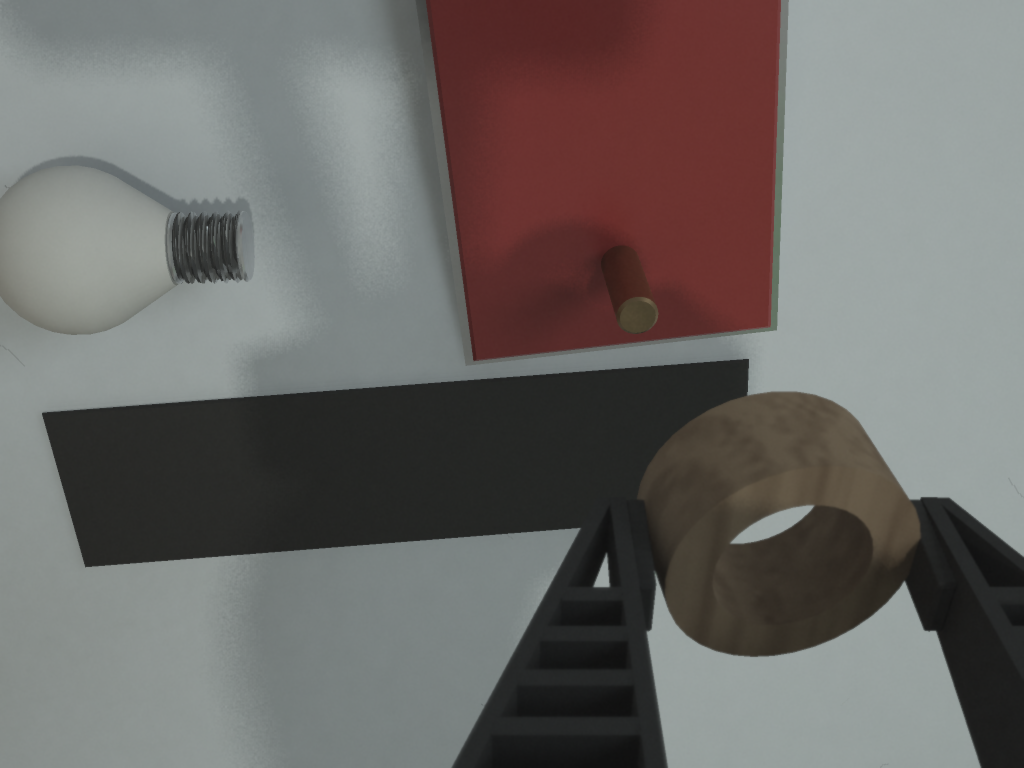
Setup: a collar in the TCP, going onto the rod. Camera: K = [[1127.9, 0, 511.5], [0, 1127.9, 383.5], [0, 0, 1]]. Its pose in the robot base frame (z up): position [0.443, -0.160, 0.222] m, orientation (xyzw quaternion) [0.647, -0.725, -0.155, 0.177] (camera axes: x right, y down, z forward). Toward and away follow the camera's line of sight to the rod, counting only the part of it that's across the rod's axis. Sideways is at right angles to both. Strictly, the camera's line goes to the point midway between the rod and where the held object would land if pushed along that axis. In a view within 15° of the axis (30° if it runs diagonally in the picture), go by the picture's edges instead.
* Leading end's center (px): (754, 487)
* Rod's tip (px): (637, 317)
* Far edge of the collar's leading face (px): (779, 564)
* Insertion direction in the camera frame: [-0.06, -0.53, 0.85]
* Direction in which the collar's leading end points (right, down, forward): [-0.15, -0.58, 0.80]
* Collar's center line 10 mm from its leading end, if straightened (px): (775, 540)
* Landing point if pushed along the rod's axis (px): (648, 225)

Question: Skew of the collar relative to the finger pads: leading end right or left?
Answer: Left

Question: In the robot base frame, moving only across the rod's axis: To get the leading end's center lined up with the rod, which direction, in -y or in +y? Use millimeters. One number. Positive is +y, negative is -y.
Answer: 2.6

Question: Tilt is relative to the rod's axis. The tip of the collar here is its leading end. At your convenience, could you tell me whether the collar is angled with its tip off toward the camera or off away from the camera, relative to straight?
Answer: Toward

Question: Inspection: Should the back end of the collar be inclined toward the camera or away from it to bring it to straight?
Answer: The back end should be inclined 5° toward the camera.

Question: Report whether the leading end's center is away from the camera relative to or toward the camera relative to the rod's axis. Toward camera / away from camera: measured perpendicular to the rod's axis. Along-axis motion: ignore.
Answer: Toward

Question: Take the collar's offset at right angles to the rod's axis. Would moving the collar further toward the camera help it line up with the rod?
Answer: No

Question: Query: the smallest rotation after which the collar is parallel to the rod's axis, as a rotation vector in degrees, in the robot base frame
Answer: [-4, 4, 0]

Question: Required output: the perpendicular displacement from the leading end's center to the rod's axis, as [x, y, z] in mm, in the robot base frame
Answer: [-18.4, 2.6, -1.6]

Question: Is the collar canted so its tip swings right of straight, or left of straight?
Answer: Left

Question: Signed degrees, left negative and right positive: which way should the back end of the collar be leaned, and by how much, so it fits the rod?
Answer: -3°
